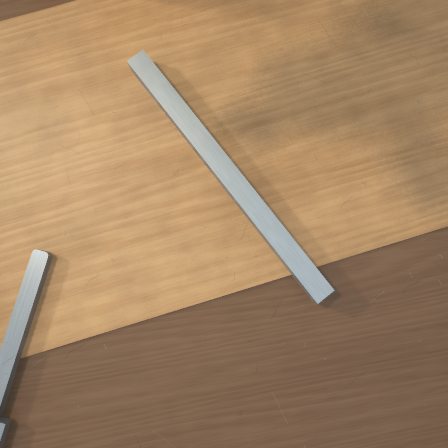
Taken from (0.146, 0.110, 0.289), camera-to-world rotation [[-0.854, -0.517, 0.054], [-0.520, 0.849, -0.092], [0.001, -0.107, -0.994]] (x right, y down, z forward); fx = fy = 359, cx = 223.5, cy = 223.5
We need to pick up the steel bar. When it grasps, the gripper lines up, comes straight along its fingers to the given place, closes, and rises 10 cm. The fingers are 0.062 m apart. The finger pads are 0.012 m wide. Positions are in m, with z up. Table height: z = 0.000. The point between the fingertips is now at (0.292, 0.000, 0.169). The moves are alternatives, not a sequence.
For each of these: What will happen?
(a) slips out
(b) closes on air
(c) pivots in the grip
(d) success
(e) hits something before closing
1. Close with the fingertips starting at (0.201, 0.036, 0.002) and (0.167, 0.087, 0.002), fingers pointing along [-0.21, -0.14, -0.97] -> e
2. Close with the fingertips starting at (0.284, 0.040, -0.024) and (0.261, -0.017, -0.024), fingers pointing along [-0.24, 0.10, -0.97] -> e
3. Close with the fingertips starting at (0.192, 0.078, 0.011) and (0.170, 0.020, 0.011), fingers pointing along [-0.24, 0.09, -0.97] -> d
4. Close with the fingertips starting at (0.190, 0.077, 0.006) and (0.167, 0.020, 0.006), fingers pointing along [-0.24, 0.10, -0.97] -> d
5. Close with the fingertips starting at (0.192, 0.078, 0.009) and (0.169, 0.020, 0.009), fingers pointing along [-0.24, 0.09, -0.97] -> d
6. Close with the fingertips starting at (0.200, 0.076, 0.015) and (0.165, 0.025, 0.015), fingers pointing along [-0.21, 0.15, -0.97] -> a
